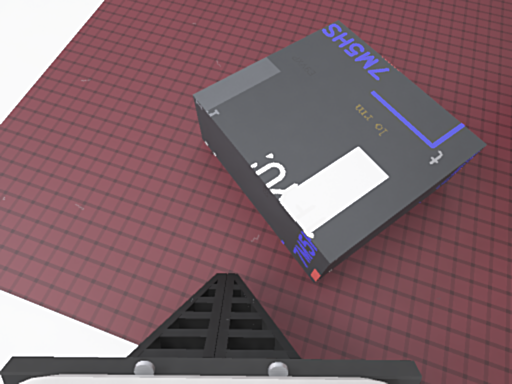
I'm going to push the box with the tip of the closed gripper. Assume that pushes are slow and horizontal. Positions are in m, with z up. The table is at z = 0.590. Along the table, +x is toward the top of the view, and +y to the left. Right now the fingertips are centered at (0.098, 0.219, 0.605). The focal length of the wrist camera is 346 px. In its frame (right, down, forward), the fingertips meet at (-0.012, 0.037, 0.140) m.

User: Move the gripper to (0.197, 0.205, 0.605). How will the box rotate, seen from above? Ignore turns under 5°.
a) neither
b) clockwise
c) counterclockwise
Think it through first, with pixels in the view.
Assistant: The push goes from (227, 284) to (261, 95).
In the view, it goes mostly up.
The center of mass is at (327, 141).
The push's line passes left of the center of mass.
Pushing up, left of the center of mass, turns it clockwise.
Answer: b

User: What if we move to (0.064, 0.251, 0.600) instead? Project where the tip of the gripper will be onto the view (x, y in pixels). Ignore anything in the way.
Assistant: (140, 380)

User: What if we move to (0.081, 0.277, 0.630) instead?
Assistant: (36, 324)

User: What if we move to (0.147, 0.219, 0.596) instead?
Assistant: (232, 186)
